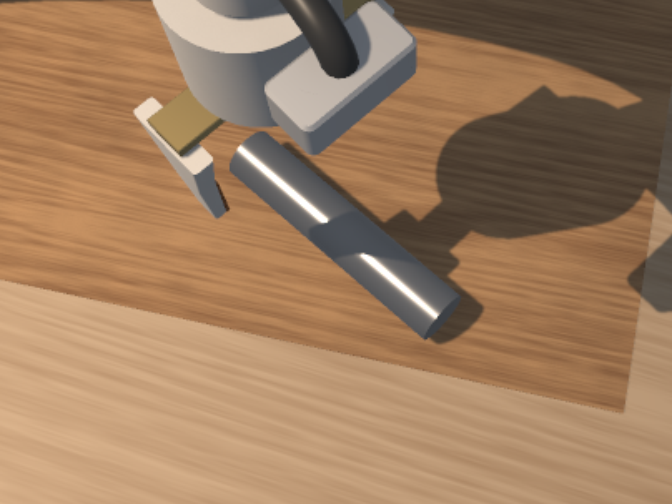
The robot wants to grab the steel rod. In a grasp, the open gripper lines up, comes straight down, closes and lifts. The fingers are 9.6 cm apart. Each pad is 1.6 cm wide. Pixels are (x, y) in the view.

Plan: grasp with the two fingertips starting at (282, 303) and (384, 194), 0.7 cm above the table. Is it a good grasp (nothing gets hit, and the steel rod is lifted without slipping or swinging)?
Yes.
